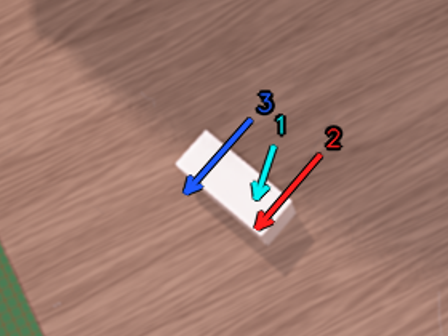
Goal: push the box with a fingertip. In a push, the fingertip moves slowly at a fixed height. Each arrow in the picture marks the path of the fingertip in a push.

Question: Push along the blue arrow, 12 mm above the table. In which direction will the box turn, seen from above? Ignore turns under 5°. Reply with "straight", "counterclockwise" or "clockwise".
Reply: counterclockwise
